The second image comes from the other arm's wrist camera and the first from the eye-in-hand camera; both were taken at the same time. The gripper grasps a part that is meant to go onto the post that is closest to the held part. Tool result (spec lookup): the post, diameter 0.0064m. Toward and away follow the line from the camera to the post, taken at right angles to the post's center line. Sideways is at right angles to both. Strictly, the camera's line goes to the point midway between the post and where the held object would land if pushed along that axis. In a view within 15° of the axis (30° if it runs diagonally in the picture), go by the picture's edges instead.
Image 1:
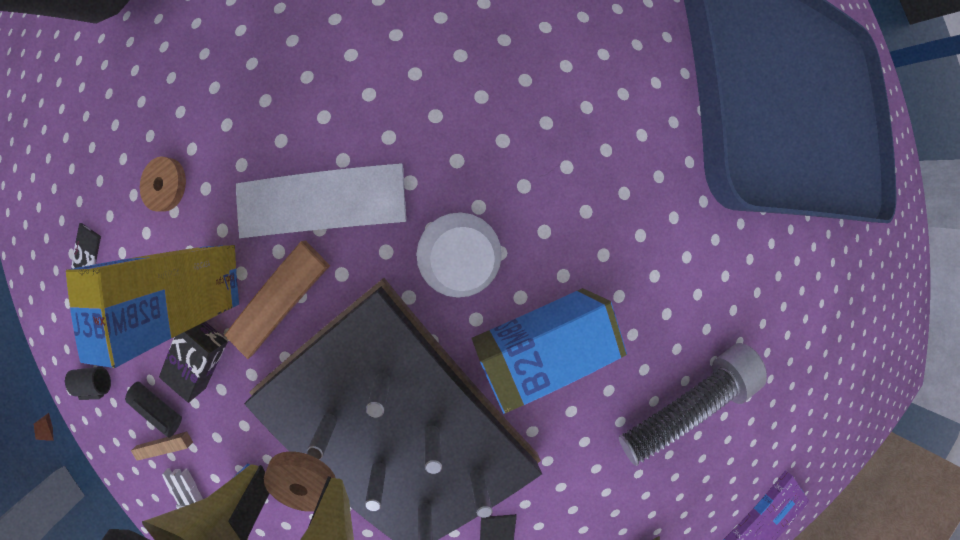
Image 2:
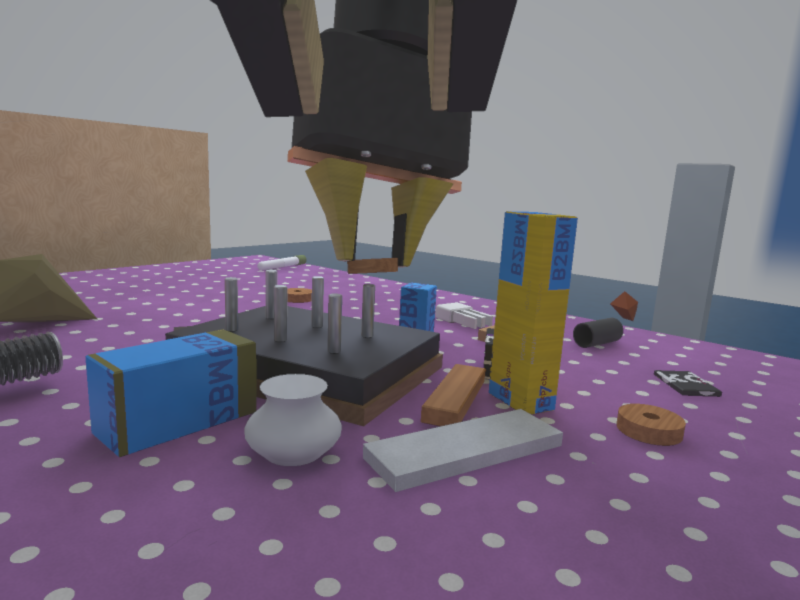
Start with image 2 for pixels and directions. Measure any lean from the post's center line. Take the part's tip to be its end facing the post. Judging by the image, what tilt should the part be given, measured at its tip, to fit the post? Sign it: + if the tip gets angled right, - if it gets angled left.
-5°
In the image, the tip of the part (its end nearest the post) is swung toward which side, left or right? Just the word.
right
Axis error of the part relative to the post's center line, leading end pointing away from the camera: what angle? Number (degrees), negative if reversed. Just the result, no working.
-10
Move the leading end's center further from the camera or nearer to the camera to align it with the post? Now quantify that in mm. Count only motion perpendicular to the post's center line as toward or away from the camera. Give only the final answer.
Nearer, 9 mm
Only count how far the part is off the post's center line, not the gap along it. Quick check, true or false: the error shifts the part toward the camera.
False
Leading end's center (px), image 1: (302, 475)
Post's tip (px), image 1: (314, 453)
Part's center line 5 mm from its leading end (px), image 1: (299, 485)
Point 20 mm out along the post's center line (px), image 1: (300, 485)
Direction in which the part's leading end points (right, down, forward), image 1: [-0.14, -0.31, 0.94]
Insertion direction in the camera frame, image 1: [-0.13, -0.13, 0.98]
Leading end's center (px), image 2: (372, 272)
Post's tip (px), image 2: (369, 284)
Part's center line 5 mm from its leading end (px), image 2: (372, 263)
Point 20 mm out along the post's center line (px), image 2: (370, 245)
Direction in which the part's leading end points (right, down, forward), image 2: [0.05, 1.00, 0.05]
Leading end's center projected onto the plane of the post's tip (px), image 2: (372, 281)
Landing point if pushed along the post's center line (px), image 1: (305, 468)
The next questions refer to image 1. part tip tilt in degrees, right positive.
-6
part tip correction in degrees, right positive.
6
